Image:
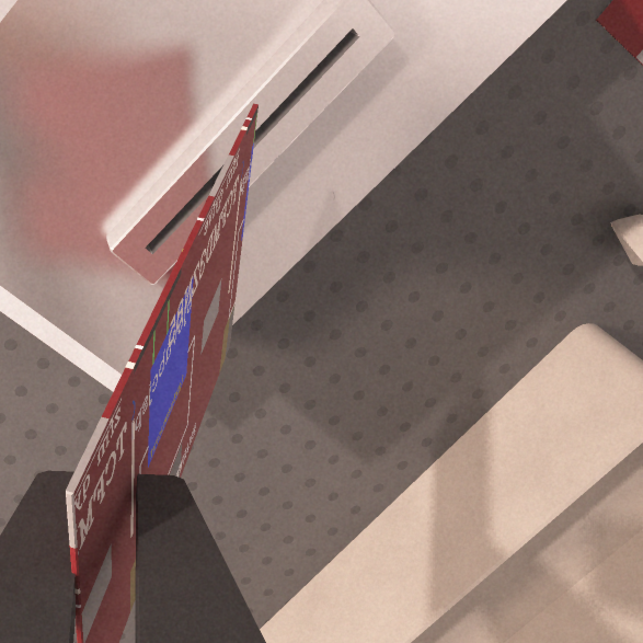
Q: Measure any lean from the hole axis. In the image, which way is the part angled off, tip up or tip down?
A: Tip up

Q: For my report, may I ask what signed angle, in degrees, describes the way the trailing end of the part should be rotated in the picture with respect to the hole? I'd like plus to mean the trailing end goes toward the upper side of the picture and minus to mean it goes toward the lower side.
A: +13°

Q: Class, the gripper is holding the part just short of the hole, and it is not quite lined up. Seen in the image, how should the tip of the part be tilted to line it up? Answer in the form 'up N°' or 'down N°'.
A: down 13°

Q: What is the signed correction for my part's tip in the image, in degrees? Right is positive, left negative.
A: -27°

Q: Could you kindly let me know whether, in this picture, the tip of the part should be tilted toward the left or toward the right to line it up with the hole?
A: The tip should be tilted toward the left.

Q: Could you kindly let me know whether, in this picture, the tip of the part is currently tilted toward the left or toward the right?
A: The tip is tilted toward the right.

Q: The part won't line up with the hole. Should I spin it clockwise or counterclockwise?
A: Spin it 42° clockwise.

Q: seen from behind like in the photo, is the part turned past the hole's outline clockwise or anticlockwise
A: anticlockwise

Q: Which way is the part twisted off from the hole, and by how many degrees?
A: Counterclockwise, 42°

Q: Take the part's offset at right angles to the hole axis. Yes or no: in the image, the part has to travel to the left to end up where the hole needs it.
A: No

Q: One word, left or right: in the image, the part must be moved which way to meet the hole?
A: right

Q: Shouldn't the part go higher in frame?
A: Yes
